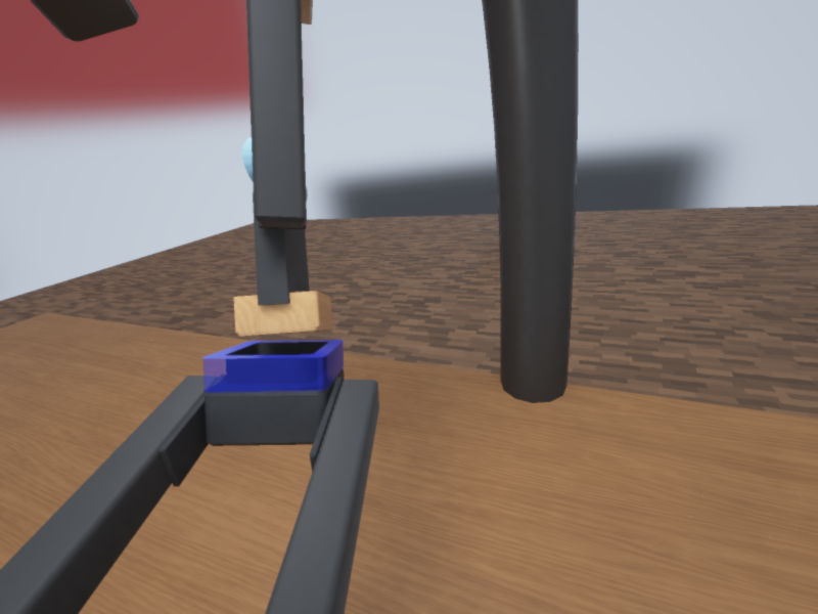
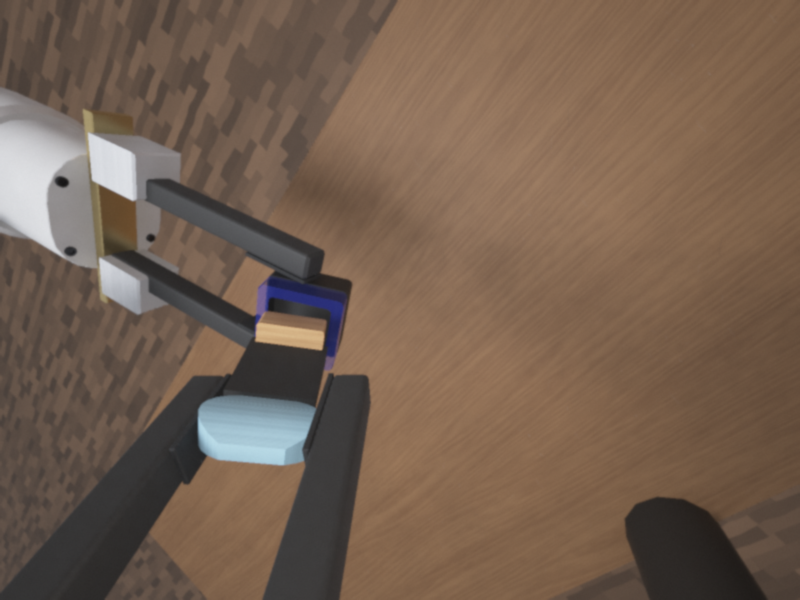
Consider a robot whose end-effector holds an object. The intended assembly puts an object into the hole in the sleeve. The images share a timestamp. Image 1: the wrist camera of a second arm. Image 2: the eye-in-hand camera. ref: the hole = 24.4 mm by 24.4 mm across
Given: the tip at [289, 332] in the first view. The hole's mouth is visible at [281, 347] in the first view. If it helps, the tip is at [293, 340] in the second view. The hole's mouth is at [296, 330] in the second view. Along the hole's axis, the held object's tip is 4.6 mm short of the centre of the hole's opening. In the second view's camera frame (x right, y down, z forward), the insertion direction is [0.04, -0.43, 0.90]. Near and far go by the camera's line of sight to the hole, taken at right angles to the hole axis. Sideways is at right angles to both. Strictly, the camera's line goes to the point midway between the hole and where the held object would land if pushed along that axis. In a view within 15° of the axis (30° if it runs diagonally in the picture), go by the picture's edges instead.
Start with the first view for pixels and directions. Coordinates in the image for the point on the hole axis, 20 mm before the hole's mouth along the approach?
[279, 282]
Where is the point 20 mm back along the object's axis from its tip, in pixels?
[284, 268]
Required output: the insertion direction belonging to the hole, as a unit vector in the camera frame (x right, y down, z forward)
[0.01, 1.00, 0.07]
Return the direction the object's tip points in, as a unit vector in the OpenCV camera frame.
[0.07, 1.00, -0.04]
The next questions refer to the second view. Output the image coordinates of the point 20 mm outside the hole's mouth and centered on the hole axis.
[280, 358]
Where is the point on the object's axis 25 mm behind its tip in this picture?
[280, 377]
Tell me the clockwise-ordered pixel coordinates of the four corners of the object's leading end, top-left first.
[266, 311], [325, 319], [318, 368], [262, 361]
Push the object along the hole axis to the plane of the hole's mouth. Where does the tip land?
[297, 334]
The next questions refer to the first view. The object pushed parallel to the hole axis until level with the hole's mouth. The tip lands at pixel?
[289, 347]
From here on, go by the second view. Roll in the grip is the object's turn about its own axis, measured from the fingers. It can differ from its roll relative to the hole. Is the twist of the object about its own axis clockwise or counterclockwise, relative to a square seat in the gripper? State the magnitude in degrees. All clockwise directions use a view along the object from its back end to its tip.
Clockwise, 14°
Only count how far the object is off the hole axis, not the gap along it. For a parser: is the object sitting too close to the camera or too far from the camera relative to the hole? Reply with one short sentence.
It is too far from the camera.
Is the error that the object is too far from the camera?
Yes
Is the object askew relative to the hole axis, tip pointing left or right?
Left
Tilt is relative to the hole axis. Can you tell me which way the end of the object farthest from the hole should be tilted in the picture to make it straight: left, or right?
Left
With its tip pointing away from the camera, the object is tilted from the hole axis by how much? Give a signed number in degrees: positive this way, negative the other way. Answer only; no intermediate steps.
5
